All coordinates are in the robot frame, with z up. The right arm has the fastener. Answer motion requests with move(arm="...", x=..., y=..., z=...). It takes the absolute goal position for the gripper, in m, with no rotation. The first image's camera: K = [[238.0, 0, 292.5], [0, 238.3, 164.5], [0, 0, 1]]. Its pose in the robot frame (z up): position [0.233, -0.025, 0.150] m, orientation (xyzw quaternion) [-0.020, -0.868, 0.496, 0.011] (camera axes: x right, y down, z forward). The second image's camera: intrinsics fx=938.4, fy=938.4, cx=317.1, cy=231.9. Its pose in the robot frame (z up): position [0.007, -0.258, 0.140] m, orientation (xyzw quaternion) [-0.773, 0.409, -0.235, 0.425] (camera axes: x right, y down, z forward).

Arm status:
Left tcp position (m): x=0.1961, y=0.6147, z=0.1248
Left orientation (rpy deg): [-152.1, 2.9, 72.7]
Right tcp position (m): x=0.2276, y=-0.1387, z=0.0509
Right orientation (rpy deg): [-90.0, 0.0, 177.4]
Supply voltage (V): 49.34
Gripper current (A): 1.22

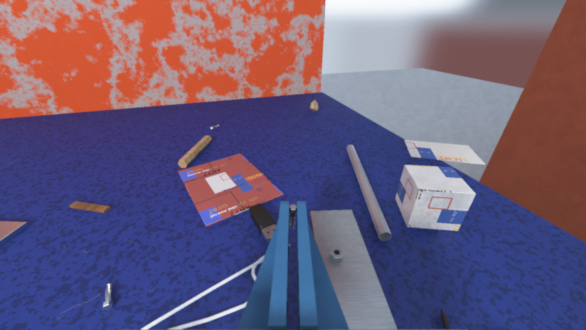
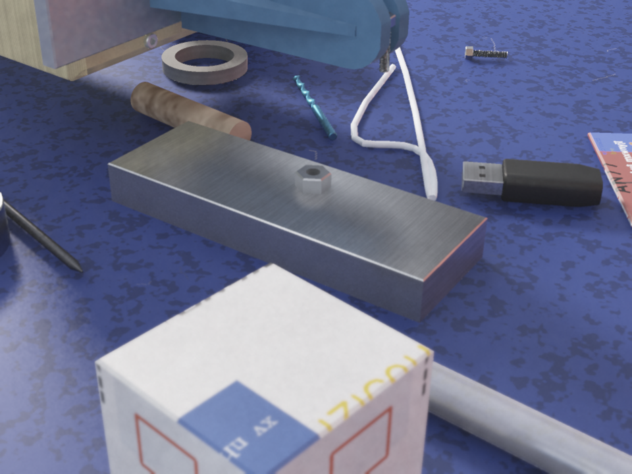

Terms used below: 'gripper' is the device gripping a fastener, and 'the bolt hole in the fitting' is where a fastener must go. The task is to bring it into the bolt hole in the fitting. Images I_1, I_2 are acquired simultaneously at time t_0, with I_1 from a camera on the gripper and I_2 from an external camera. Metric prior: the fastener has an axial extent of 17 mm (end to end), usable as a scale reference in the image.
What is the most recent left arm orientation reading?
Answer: [-152.1, 2.9, 72.7]
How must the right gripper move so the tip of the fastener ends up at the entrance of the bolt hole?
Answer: move(arm="right", x=0.1975, y=-0.1348, z=0.0301)
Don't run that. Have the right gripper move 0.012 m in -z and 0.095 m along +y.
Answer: move(arm="right", x=0.2276, y=-0.0437, z=0.0389)
